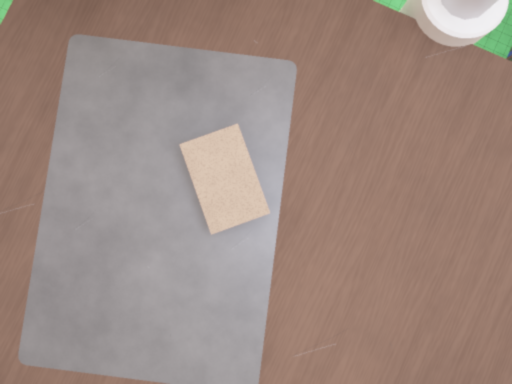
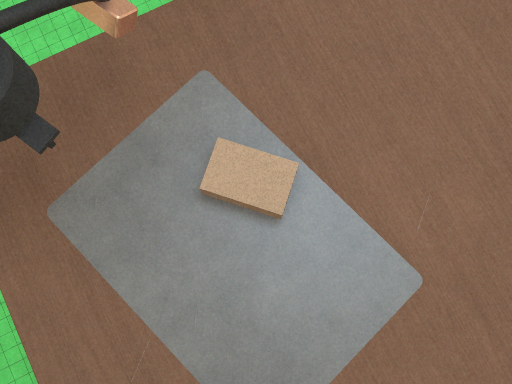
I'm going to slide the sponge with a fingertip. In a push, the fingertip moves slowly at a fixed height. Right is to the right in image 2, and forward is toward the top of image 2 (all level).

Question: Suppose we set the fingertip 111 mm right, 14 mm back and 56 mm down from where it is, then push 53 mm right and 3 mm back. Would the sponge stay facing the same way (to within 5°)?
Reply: Yes.
